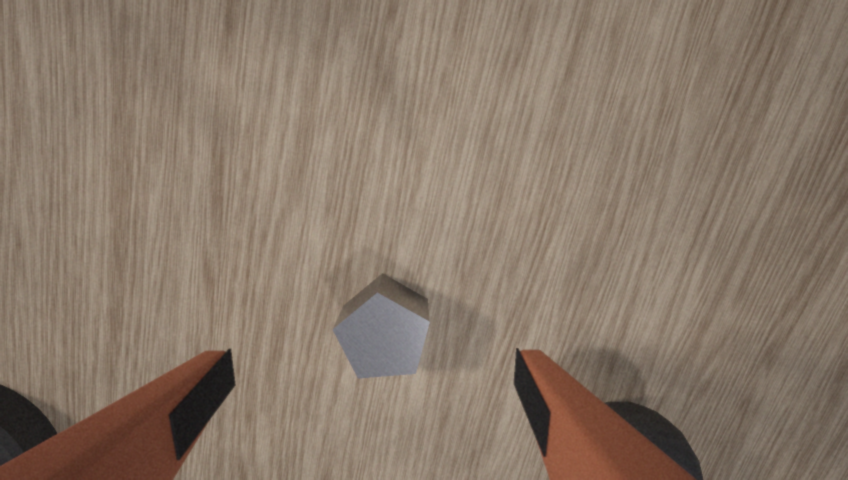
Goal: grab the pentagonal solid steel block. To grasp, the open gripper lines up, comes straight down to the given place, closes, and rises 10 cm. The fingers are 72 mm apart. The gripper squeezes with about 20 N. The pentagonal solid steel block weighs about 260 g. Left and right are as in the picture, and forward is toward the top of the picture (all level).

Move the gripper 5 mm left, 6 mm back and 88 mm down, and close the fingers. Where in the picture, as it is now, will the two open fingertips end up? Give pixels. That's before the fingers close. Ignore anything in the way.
[308, 274] and [458, 274]

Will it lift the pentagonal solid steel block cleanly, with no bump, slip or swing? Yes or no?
No
